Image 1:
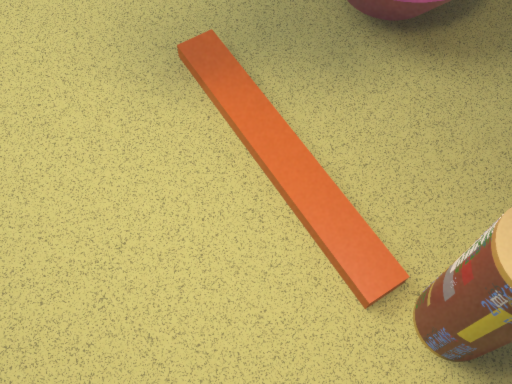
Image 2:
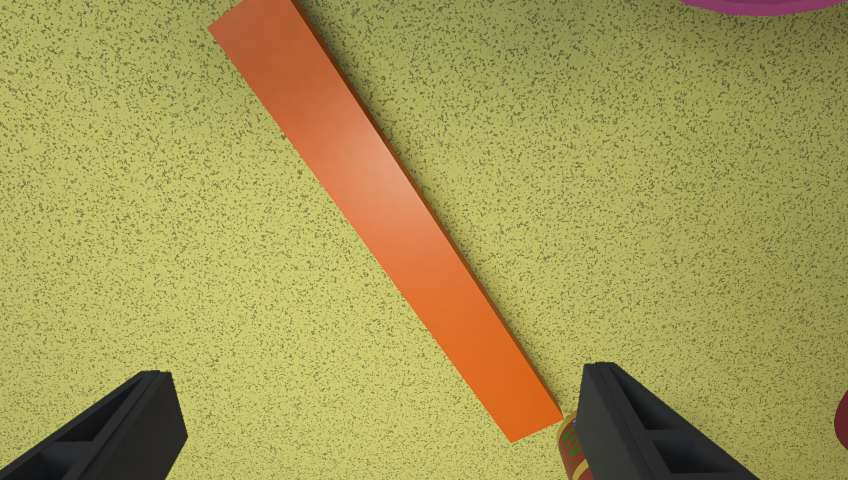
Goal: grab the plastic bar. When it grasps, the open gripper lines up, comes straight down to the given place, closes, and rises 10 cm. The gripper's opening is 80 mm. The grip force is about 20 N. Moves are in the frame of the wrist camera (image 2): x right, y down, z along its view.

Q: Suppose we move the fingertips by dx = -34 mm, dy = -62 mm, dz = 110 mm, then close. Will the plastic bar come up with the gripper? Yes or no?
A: No

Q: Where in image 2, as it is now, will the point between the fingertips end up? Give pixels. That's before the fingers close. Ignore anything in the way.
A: (323, 169)

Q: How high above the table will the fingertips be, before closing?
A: 27 mm

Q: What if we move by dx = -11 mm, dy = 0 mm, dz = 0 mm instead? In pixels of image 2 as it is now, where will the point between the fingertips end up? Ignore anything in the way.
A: (323, 400)

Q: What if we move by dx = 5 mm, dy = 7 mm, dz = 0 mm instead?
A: (404, 434)
